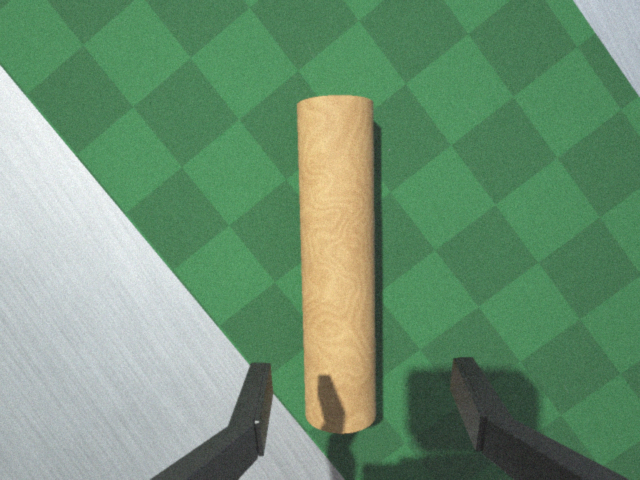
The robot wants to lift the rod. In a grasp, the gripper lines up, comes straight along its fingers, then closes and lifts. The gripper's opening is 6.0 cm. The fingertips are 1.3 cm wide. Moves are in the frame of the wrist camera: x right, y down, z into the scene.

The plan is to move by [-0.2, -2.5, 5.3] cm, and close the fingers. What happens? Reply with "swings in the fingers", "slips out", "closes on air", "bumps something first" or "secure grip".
closes on air

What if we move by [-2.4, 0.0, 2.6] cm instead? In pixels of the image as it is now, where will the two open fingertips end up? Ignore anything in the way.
[221, 355] and [371, 352]

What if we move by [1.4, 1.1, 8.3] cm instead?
[316, 347] and [427, 344]

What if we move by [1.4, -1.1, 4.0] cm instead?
[314, 321] and [453, 317]
